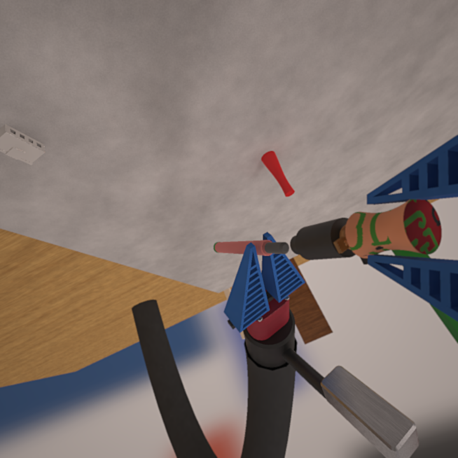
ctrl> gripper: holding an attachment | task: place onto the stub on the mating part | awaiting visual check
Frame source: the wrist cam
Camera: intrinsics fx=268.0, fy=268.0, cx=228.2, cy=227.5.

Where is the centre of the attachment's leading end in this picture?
[297, 244]

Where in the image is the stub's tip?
[285, 248]

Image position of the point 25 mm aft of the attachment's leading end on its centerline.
[326, 240]

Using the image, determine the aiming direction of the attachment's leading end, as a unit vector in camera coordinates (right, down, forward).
[-0.38, 0.15, 0.91]

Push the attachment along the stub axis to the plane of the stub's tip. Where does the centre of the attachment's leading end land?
[287, 245]

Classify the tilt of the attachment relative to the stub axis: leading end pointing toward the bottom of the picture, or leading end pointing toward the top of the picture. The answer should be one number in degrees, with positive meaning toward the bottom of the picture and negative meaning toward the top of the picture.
5

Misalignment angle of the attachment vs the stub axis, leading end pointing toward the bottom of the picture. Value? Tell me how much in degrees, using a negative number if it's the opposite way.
5

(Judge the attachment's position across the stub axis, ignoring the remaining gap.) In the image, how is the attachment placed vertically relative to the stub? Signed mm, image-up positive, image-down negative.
+2.0 mm

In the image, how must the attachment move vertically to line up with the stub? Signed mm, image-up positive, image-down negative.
-2.0 mm

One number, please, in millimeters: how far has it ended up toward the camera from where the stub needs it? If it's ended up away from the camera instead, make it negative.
-1.8 mm

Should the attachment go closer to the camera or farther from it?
Closer
